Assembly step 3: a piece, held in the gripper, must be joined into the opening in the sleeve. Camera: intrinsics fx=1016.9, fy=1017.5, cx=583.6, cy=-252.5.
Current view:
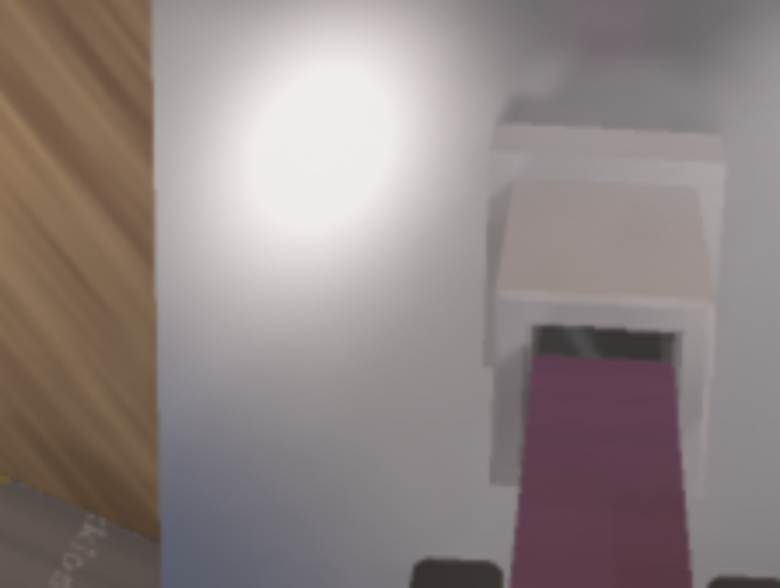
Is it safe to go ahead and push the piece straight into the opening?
Yes. It's lined up and straight, so push it straight in.
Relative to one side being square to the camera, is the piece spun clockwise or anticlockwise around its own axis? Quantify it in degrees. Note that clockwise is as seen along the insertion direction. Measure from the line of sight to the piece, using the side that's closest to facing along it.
1.8 degrees clockwise
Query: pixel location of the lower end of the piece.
[600, 418]
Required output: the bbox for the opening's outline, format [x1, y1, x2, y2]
[527, 329, 675, 467]
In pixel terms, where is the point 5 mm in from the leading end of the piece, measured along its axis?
[599, 487]
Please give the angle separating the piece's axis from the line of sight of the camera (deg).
40.7
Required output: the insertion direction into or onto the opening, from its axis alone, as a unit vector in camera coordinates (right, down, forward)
[0.03, -0.13, 0.99]
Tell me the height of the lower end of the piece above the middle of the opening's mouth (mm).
2
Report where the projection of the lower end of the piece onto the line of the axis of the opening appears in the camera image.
[600, 418]
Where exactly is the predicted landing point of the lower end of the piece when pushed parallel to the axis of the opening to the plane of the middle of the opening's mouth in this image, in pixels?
[600, 399]
